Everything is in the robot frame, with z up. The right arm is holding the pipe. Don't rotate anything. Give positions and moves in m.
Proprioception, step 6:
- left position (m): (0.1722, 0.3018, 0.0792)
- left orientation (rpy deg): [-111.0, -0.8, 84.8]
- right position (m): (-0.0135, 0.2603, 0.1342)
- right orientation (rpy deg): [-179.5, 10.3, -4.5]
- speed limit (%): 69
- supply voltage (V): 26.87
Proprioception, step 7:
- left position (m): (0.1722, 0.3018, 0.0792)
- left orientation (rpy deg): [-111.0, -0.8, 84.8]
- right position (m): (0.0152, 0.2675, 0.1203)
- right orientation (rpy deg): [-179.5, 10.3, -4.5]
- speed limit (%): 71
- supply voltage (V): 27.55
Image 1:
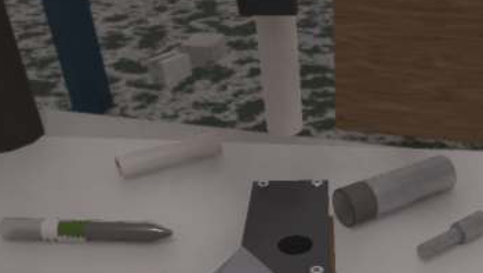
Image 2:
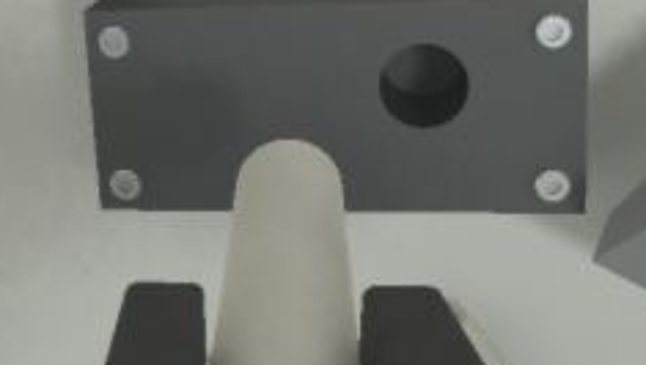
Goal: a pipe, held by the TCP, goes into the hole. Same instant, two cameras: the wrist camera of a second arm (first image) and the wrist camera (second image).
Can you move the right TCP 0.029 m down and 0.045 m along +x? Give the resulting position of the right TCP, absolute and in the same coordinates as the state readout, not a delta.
(0.0602, 0.2675, 0.0913)
